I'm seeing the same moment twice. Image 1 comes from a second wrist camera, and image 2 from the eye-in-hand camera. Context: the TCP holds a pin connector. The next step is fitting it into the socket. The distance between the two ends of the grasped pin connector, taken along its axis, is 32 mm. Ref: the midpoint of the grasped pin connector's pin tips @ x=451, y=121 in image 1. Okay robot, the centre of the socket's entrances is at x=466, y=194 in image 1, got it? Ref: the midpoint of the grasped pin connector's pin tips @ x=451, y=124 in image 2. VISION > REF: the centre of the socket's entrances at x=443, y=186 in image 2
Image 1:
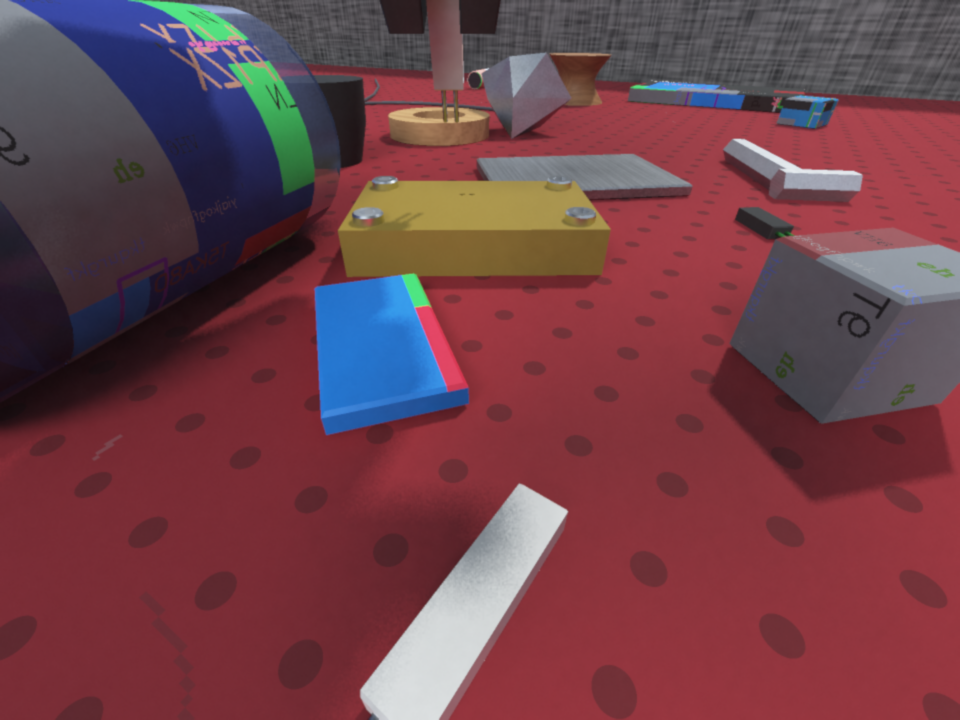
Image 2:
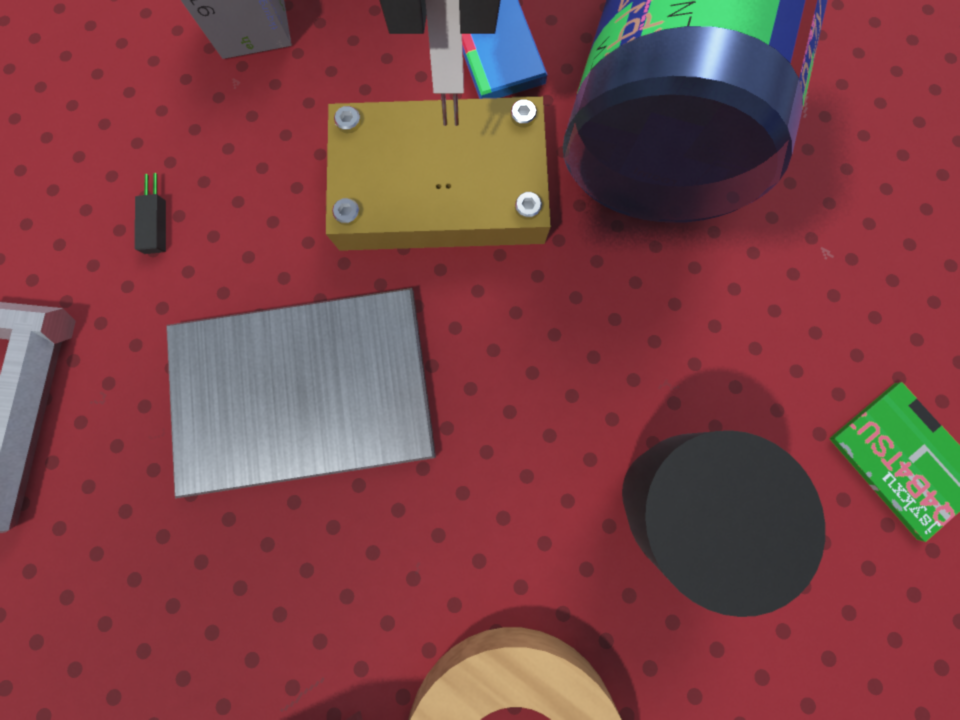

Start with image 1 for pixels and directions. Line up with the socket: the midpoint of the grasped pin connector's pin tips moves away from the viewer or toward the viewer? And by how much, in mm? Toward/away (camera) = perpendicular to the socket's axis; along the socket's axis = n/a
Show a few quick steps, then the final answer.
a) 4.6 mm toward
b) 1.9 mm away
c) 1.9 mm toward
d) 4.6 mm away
Image 1: tip at x=451, y=121, socket at x=466, y=194
Image 2: tip at x=451, y=124, socket at x=443, y=186
Let g be the gap along the axis, d the offset away from image 1's camera, and s the offset to the right in image 1
s ≈ -3.4 mm
In image 1 it looks 15.3 mm out along the axis: 0.96 g + 0.28 d = 15.3
In image 2 it looks 12.3 mm out along the axis: 0.51 g - 0.85 d + 0.11 s = 12.3
Solving: g = 17.3 mm, d = -4.6 mm
=> d

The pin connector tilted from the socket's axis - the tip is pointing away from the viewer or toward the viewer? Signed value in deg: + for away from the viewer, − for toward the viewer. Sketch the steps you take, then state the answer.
If it were straight, the pin connector would be seen about 82° from end-on
It's seen about 59° from end-on
Its back end leans 82 - 59 = 23° toward the viewer, so its tip points away from the viewer
=> 23

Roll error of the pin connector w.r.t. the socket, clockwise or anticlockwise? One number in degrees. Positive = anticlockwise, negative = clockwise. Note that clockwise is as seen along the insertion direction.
-2
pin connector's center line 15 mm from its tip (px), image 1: x=446, y=44
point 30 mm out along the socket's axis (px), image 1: x=465, y=50
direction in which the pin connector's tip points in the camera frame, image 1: [0.00, 0.51, 0.86]
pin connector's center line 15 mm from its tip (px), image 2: x=446, y=48
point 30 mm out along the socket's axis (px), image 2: x=429, y=101
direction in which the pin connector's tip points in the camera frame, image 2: [0.00, 0.51, 0.86]
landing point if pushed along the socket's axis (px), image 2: x=455, y=169
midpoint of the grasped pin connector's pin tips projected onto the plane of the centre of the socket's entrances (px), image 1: x=453, y=199
